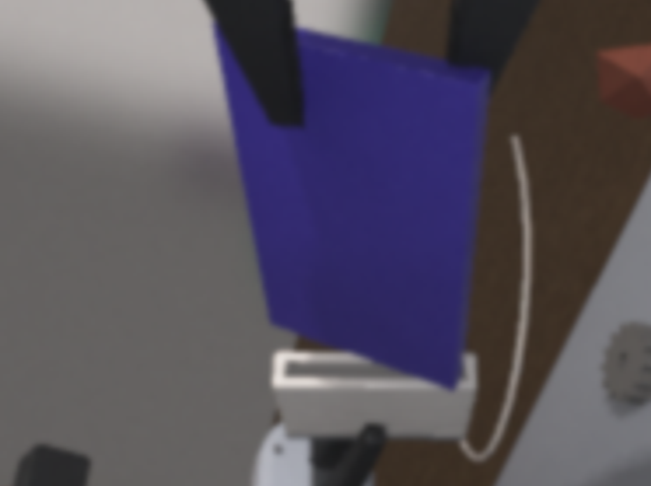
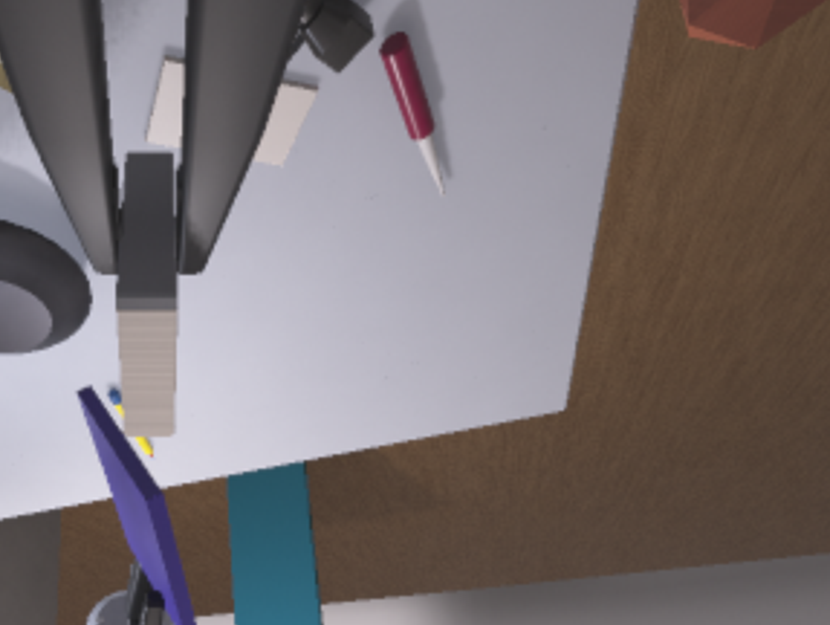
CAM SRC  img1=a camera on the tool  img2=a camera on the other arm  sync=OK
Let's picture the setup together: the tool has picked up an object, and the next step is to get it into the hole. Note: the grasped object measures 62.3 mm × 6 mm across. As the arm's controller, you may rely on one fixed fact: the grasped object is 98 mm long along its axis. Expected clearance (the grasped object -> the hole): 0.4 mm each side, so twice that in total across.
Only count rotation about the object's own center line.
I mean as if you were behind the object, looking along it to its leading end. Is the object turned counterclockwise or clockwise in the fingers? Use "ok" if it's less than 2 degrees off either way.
clockwise
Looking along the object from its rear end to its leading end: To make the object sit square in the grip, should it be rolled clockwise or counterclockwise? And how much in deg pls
25.9 degrees counterclockwise
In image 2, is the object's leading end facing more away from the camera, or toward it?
toward
